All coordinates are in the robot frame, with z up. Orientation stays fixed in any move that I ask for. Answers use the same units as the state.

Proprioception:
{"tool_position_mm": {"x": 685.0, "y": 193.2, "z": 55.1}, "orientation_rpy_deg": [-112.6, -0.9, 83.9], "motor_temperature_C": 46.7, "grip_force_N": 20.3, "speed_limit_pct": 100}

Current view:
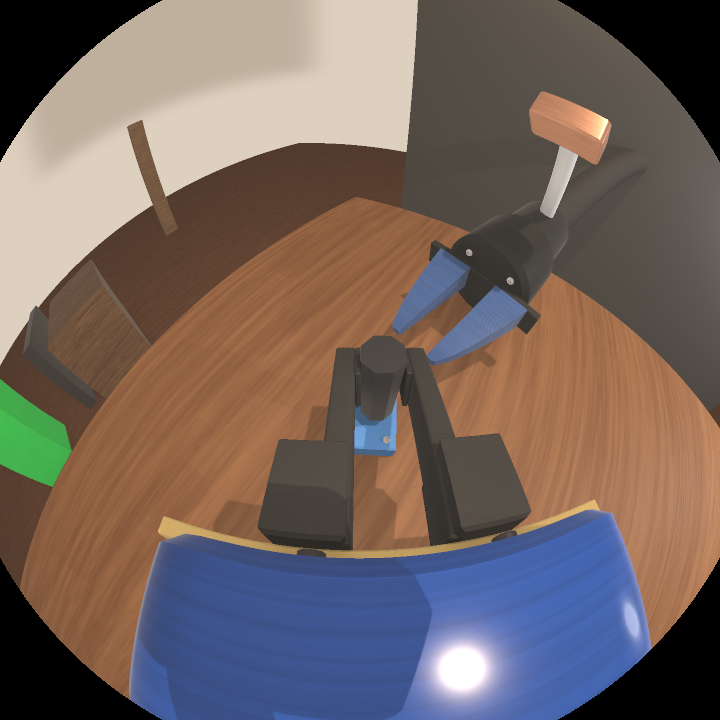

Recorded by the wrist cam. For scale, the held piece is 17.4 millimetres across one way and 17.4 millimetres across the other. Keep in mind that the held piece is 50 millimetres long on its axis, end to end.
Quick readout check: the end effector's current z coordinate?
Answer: 55.1
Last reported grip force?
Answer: 20.3 N
